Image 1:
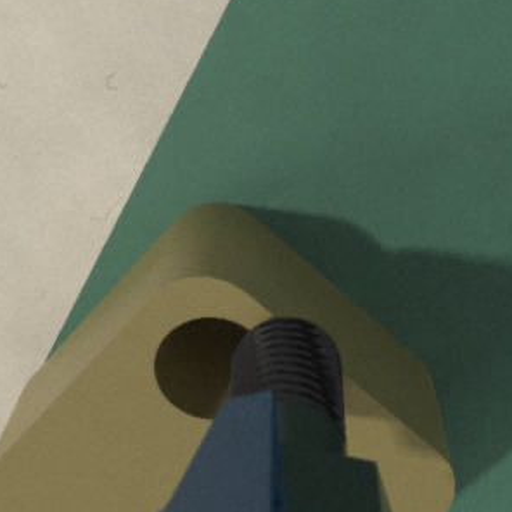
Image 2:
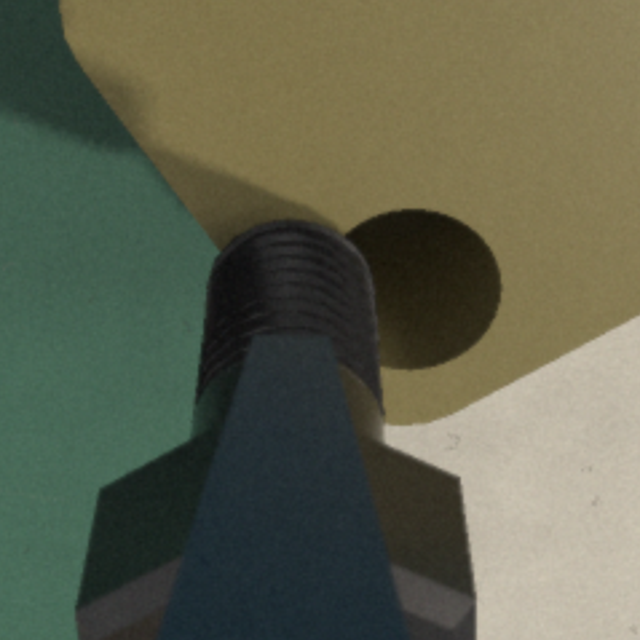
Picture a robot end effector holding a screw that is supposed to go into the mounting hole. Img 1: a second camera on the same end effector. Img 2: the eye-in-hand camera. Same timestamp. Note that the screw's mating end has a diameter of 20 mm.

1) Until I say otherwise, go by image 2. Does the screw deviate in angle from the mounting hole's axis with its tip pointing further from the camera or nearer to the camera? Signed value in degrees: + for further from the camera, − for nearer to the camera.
0
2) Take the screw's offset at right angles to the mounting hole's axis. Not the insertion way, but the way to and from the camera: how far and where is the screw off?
1.7 mm too close to the camera
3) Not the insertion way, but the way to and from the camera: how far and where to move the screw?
1.7 mm farther from the camera
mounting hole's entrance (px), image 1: (212, 369)
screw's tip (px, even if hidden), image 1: (286, 363)
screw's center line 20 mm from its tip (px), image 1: (285, 419)
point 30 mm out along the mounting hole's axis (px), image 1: (198, 459)
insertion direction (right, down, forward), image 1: [0.03, -0.49, 0.87]
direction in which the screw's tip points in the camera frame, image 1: [0.03, -0.49, 0.87]
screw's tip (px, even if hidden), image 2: (291, 290)
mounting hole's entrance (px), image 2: (409, 291)
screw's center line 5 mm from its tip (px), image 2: (291, 311)
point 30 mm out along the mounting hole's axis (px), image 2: (424, 429)
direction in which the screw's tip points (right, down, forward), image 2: [0.03, -0.49, 0.87]
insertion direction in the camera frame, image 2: [0.03, -0.49, 0.87]
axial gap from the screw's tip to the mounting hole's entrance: 1.8 mm
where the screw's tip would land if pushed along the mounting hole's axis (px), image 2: (291, 283)
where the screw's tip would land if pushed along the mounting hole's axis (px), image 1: (287, 358)
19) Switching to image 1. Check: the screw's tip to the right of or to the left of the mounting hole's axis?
right
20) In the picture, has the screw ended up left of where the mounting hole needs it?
No
